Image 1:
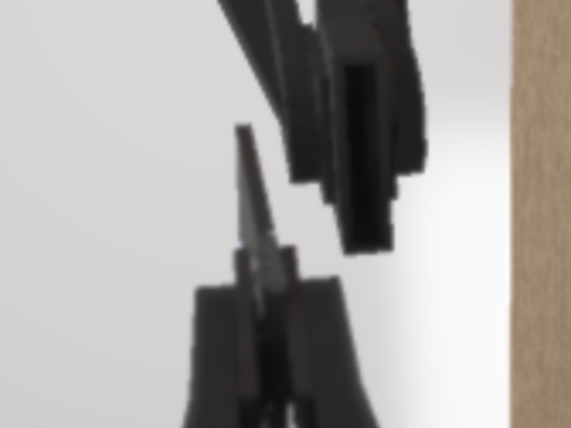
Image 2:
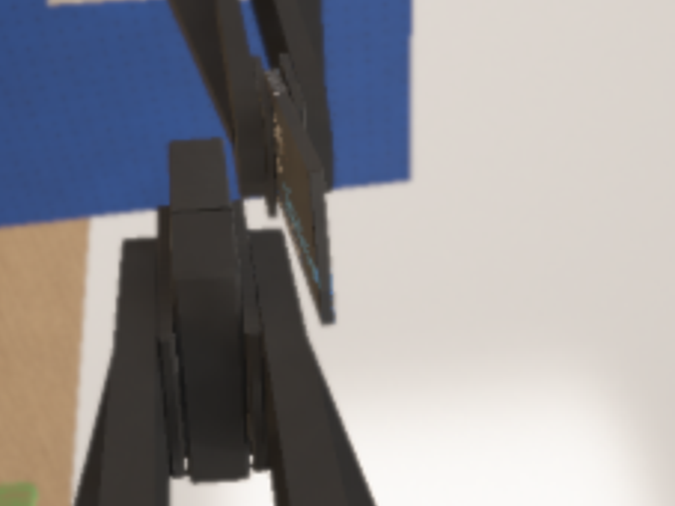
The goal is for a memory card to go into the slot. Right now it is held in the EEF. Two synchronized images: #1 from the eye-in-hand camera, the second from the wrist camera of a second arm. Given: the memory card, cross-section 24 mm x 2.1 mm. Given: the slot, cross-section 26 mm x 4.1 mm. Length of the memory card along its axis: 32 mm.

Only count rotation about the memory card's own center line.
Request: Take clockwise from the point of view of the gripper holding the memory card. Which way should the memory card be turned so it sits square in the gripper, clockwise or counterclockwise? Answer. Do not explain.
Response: counterclockwise
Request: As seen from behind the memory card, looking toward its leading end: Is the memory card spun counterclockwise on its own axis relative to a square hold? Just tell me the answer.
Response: no
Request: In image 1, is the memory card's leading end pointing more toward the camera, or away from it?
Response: away
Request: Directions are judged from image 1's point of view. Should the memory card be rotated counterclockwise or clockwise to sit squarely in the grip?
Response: counterclockwise
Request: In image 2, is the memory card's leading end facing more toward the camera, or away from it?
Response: toward
